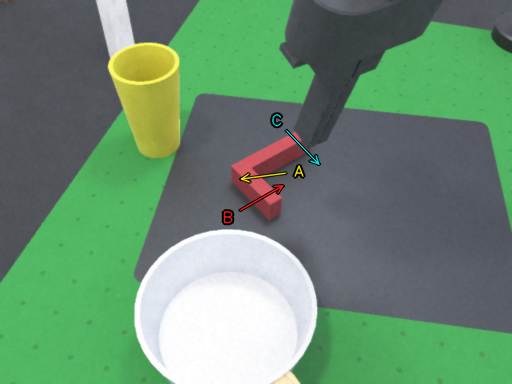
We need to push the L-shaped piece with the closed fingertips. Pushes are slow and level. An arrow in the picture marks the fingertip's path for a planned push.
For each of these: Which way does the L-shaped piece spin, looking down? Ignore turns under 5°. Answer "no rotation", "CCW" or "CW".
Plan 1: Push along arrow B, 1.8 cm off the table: CCW
